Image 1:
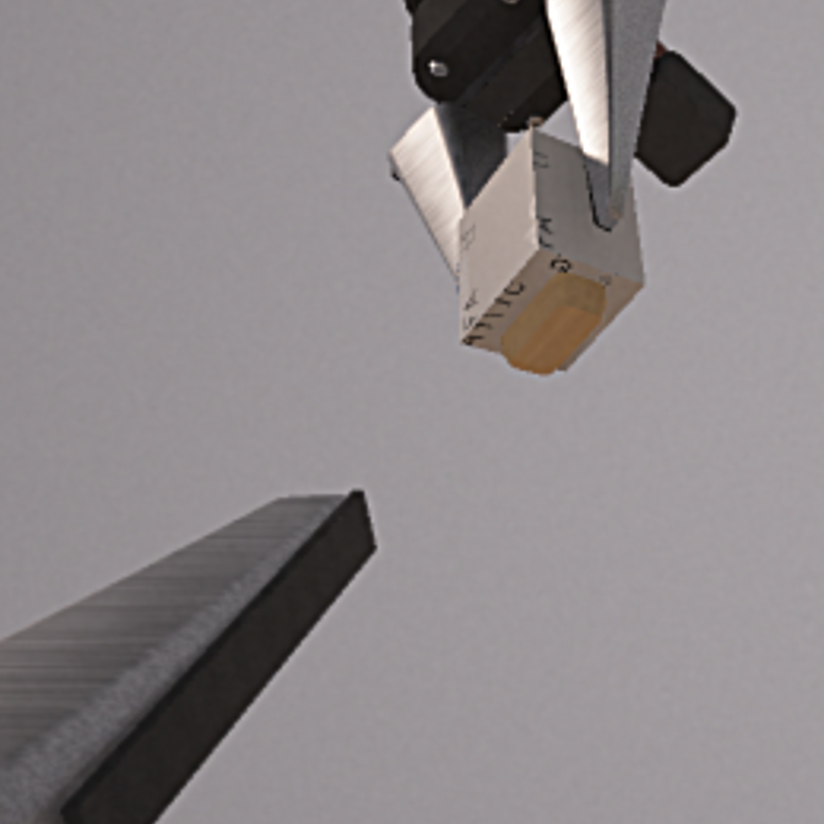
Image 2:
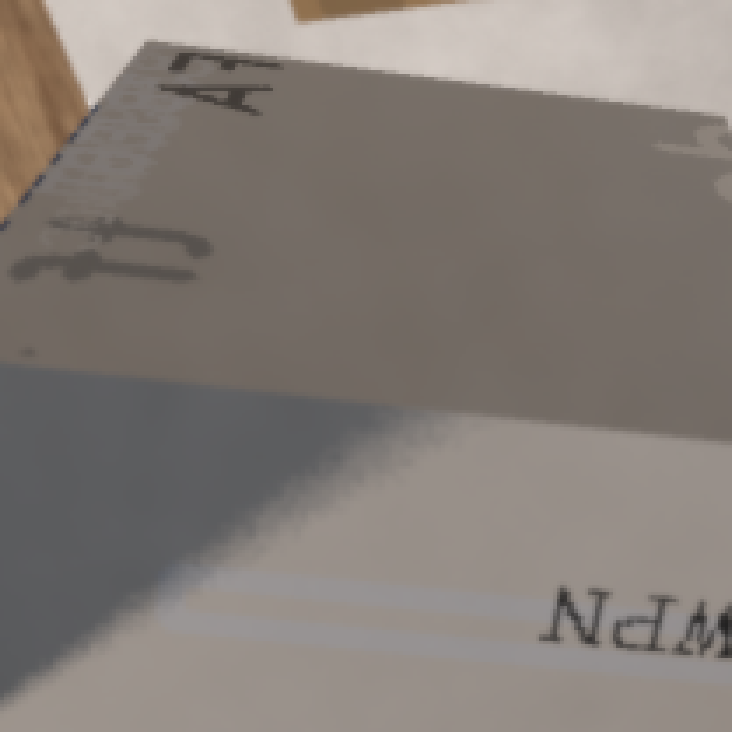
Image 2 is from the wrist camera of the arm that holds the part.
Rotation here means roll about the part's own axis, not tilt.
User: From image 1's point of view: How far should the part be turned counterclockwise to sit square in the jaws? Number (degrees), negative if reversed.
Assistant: -9
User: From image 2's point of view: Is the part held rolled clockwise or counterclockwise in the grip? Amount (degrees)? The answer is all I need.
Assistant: clockwise, 9°
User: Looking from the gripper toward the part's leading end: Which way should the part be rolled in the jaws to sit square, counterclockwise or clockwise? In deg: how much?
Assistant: counterclockwise, 9°
